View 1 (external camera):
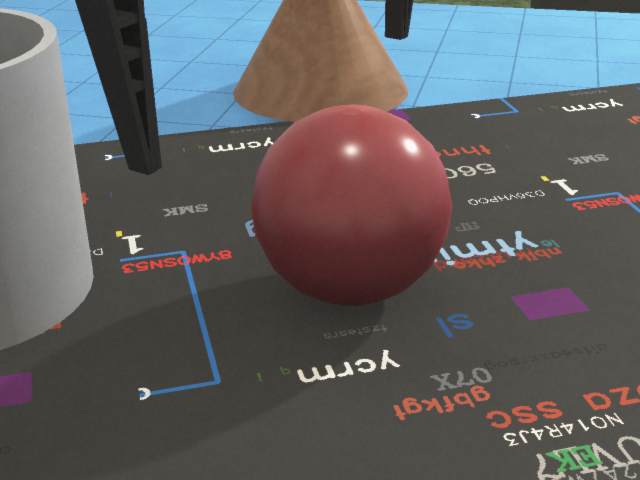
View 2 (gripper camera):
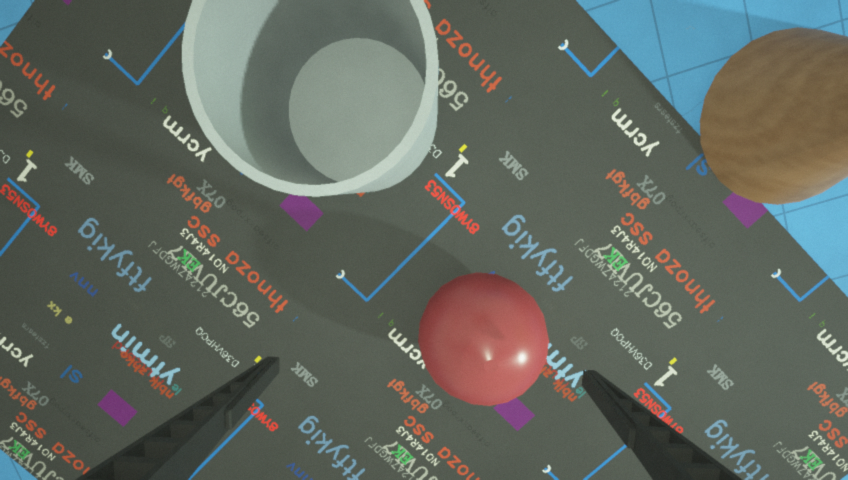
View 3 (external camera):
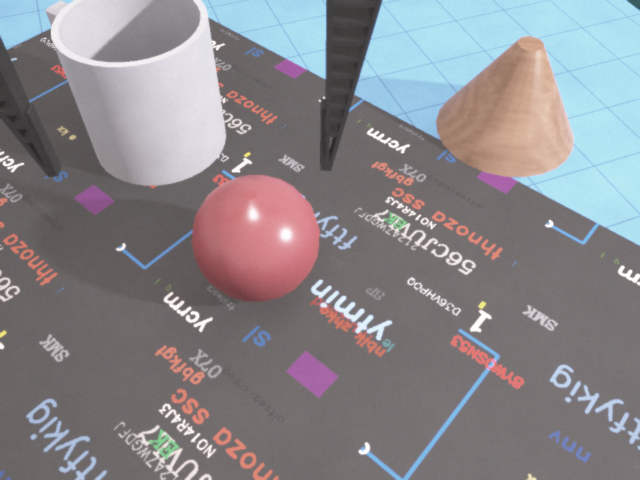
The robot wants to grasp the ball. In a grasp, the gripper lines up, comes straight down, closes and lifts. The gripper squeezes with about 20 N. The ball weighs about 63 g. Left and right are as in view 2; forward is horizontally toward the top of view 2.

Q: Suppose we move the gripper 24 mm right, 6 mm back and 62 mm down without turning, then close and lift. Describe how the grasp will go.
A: It's held firmly, and lifts cleanly.

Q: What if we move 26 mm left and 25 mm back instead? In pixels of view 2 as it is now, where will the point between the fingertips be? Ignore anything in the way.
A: (358, 434)

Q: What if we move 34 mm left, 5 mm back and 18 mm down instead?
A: (347, 359)

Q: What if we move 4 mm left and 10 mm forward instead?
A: (419, 344)

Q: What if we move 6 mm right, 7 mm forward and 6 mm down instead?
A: (445, 345)

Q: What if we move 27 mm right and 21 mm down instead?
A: (495, 347)

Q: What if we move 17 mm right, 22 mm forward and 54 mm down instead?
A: (465, 275)
